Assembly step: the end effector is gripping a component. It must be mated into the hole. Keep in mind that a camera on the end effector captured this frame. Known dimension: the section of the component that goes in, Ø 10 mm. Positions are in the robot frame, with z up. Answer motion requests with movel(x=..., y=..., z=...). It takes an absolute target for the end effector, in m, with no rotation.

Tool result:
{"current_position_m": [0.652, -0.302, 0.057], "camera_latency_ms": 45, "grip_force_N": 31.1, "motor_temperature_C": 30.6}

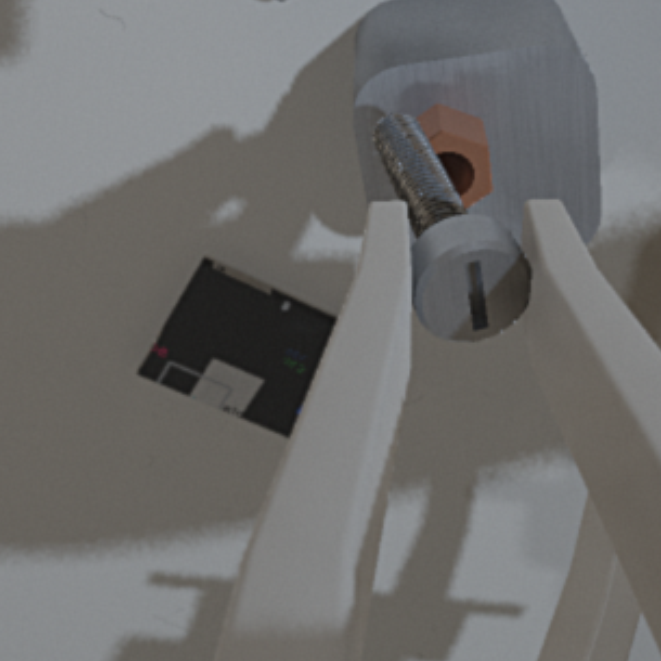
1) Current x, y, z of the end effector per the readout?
[0.652, -0.302, 0.057]
